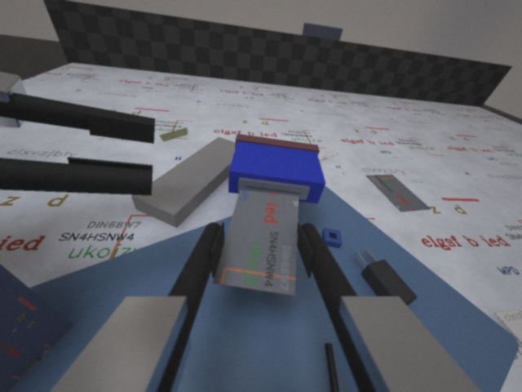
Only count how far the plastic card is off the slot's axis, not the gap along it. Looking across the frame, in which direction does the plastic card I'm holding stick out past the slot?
To the left.

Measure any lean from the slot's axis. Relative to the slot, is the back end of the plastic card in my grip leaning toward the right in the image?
No

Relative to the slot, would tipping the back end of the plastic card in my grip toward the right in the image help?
Yes

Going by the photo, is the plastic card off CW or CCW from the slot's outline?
It's off 6° CCW.

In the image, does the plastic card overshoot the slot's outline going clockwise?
No.

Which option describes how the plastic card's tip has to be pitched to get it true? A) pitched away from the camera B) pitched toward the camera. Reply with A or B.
A

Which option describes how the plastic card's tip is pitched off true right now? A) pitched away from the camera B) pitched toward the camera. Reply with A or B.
B

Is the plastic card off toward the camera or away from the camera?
toward the camera

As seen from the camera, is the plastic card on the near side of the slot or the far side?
near
